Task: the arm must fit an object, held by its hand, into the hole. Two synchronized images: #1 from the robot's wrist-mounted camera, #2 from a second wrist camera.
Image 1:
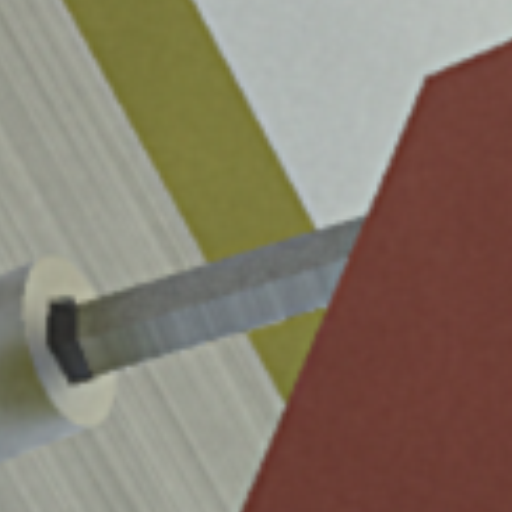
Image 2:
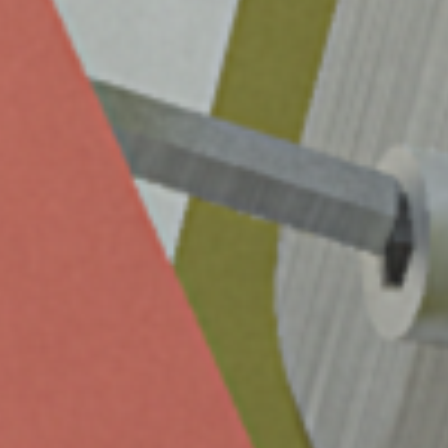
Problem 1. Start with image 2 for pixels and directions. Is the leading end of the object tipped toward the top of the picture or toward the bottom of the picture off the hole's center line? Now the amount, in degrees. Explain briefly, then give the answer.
Leading end at (386, 216)
10 mm back along its center line: (214, 161)
If it were straight, that would be at (210, 189)
The difference has a component of 28.5 px toward the top of the picture
At about 19.29 px/mm, that's 28.5 / 19.29 = 1.5 mm
Its back end leans asin(1.5 / 10) = 9° that way, so its leading end points toward the bottom of the picture
So: Down, 9 degrees
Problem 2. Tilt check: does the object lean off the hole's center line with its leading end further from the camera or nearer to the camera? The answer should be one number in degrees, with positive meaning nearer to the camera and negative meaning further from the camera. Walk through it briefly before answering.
If it were straight, the object would be seen about 69° from end-on
It's seen about 70° from end-on
Its back end leans 70 - 69 = 1° further from the camera, so its leading end points nearer to the camera
So: 1
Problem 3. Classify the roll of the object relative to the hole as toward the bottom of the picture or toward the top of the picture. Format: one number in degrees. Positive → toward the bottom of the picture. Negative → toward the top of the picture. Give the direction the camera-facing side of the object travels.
0
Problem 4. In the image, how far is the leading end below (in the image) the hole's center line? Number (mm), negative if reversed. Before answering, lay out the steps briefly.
Leading end at (386, 216), hole at (394, 241)
Gap along the axis ≈ 0.4 mm
Pushed straight in, it lands at (393, 217)
Its miss has a component of 23.1 px toward the top of the picture
Scale that way ≈ 19.36 px/mm
Offset = 23.1 / 19.36 = 1.2 mm
So: -1.2
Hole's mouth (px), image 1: (71, 339)
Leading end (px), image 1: (88, 340)
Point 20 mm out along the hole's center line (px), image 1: (377, 216)
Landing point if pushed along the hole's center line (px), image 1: (82, 343)
